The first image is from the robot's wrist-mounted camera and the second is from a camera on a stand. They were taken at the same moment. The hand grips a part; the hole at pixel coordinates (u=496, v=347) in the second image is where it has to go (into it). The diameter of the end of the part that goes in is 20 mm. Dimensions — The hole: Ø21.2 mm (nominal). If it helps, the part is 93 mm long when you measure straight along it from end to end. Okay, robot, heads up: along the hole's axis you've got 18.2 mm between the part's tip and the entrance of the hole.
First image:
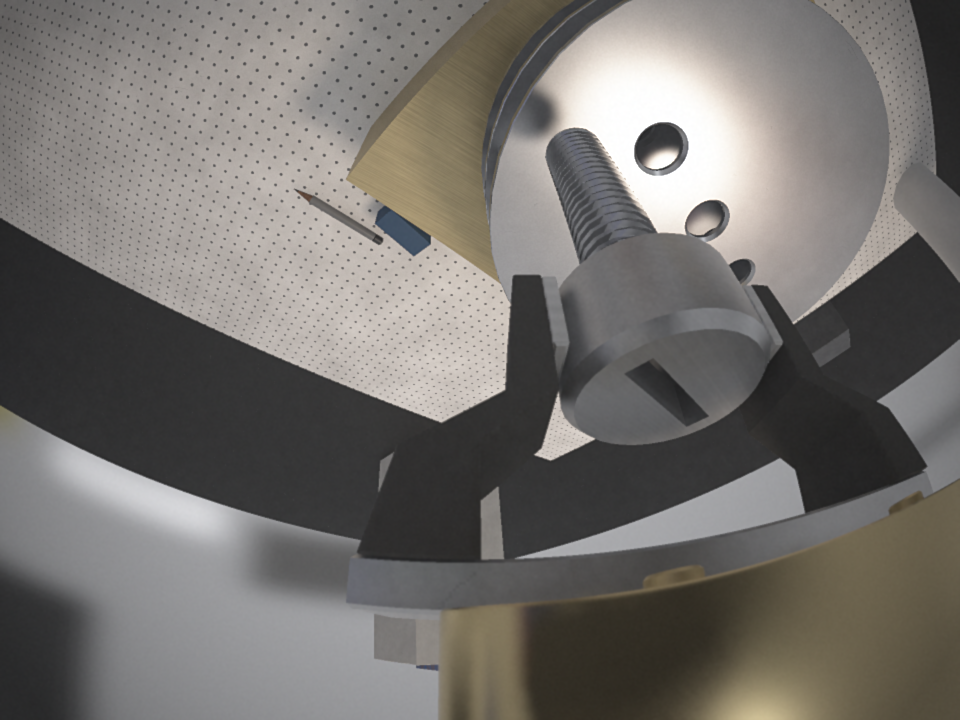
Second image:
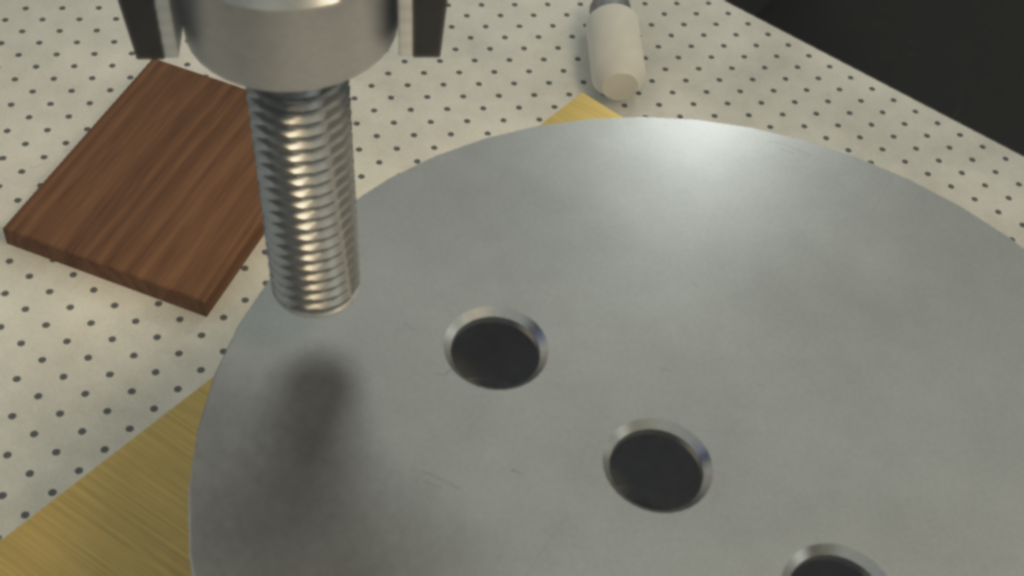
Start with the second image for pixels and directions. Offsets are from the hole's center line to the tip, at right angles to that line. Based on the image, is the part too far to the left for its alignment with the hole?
Yes
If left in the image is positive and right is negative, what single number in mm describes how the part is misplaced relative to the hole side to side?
+41.5 mm
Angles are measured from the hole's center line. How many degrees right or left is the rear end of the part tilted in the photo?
3° left.
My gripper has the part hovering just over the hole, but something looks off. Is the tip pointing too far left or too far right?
Too far right.
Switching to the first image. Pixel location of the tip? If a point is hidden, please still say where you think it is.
(574, 153)
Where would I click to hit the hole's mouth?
(661, 149)
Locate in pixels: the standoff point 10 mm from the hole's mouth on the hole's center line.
(672, 160)
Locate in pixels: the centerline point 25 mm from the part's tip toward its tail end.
(591, 188)
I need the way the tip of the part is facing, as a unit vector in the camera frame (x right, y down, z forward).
[0.00, -0.78, 0.63]
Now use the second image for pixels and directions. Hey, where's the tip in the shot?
(316, 286)
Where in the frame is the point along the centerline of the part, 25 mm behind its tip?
(309, 208)
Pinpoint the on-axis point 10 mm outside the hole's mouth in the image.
(500, 320)
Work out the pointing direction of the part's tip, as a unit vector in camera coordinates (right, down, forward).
[-0.05, 0.64, 0.77]
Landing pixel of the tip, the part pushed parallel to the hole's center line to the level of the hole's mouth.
(317, 336)
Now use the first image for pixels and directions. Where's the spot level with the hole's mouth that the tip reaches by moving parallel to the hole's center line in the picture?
(561, 134)
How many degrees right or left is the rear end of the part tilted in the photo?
3° left.
